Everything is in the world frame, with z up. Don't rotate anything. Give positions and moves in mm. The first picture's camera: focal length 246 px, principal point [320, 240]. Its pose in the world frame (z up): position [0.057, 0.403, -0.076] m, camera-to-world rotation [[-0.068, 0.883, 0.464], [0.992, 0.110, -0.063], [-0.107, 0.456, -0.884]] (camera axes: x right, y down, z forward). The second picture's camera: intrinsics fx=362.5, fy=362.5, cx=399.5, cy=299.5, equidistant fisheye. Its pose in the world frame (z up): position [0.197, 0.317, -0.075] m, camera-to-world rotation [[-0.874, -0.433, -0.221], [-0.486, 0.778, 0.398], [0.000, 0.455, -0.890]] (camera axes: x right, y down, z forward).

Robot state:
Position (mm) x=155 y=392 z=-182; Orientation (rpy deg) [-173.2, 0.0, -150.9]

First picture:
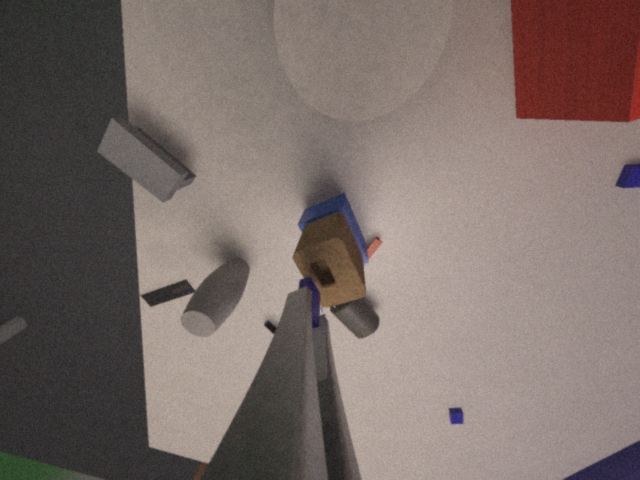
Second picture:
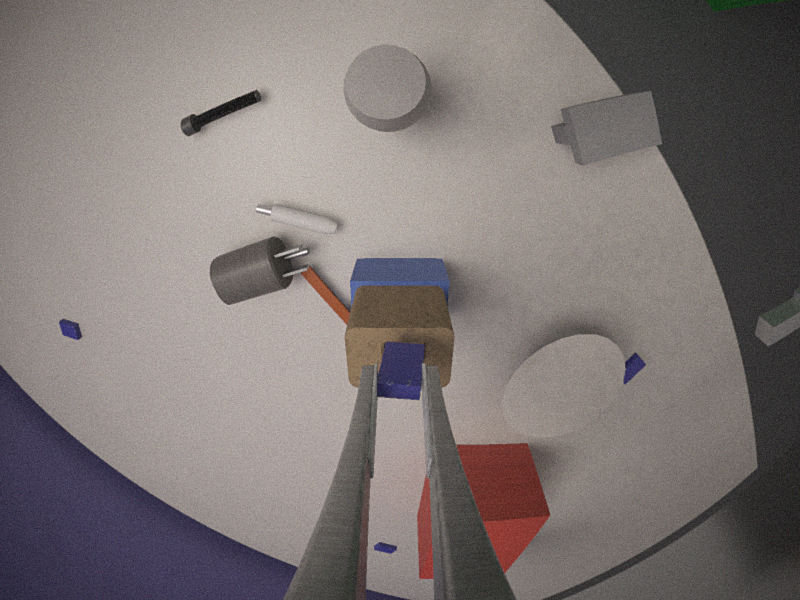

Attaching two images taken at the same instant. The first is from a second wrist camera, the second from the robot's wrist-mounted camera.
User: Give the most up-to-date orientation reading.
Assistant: [-173.2, 0.0, -150.9]
